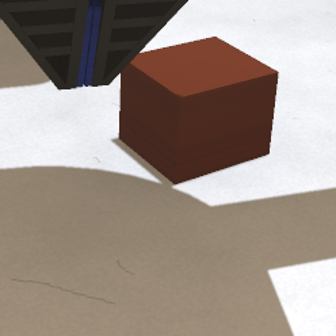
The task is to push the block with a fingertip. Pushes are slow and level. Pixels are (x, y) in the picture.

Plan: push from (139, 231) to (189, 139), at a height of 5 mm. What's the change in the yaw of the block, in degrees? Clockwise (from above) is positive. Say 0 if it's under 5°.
0
